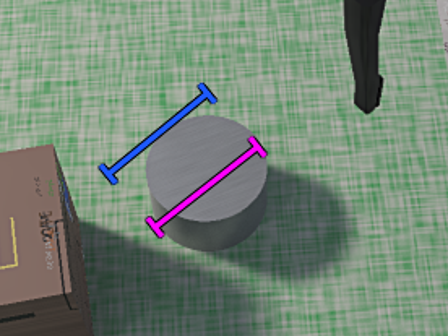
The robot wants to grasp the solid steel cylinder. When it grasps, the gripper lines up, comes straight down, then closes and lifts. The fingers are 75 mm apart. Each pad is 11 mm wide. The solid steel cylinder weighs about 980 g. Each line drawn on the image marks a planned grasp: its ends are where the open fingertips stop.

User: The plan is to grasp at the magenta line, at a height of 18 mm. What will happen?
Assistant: It's held firmly, and lifts cleanly.
